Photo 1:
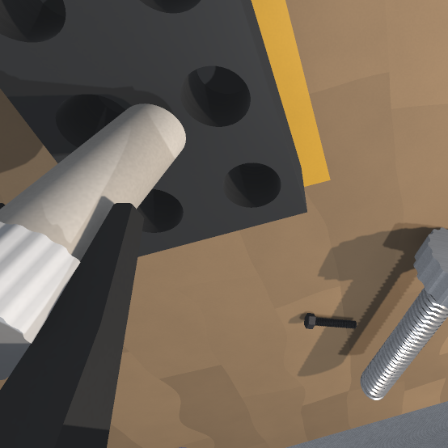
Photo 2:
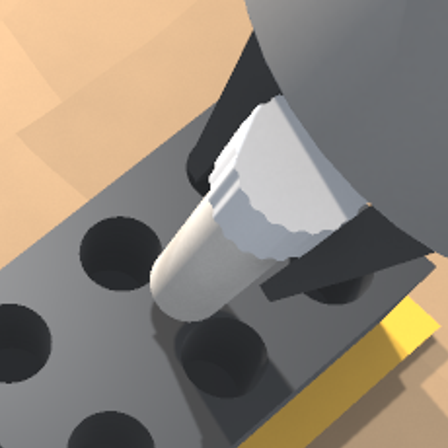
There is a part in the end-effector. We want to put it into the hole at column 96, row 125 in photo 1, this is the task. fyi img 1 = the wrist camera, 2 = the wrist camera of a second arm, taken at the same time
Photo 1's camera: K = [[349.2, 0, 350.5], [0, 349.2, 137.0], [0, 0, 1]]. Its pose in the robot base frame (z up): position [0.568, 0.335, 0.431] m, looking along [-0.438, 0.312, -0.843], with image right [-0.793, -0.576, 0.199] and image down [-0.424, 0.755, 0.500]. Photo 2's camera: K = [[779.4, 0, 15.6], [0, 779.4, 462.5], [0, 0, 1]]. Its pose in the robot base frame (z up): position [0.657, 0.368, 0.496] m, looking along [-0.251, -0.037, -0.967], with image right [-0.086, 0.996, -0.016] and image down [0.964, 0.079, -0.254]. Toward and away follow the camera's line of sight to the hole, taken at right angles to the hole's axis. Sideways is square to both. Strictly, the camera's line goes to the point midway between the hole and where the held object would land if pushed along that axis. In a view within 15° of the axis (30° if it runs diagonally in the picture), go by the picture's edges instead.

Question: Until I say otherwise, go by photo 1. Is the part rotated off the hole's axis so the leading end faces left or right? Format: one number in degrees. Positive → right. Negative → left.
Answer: 9
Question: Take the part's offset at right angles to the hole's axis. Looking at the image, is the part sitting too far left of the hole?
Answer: No
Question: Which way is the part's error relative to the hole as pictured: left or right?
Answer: Right
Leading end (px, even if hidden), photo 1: (155, 130)
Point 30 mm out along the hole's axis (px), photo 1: (40, 189)
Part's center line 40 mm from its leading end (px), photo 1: (52, 234)
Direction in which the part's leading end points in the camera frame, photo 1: [0.00, -0.51, 0.86]
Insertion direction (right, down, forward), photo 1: [-0.20, -0.50, 0.84]
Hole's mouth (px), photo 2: (224, 357)
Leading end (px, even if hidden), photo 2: (187, 284)
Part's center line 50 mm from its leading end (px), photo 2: (279, 189)
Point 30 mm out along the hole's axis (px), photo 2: (262, 297)
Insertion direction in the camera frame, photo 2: [0.02, 0.25, 0.97]
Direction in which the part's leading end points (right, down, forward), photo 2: [-0.08, 0.08, 0.99]
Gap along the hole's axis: 6.3 mm
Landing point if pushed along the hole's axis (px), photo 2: (182, 297)
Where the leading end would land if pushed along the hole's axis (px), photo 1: (161, 120)
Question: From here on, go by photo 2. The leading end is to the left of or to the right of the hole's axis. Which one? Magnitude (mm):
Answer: Left, 15.0 mm
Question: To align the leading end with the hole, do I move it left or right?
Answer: Right
